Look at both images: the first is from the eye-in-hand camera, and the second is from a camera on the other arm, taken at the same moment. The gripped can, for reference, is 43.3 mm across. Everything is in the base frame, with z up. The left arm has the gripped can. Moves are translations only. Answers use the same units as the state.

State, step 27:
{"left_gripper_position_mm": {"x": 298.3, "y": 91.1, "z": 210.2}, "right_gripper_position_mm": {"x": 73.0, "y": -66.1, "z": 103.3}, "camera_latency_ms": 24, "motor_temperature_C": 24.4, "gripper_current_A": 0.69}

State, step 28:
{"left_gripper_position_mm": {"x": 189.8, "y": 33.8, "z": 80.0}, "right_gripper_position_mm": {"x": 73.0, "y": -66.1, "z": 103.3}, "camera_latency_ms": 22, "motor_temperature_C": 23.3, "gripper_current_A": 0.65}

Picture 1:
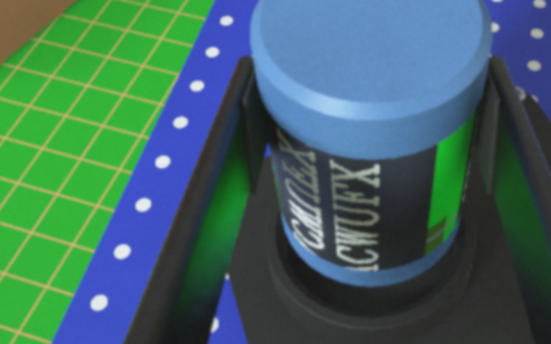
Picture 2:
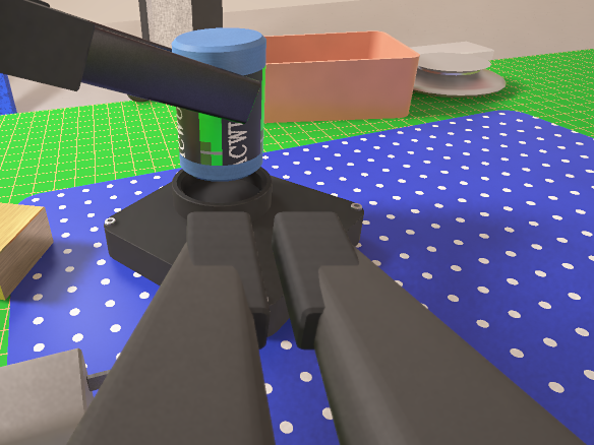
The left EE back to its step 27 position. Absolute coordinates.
{"x": 298.3, "y": 91.1, "z": 210.2}
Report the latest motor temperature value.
23.3 C
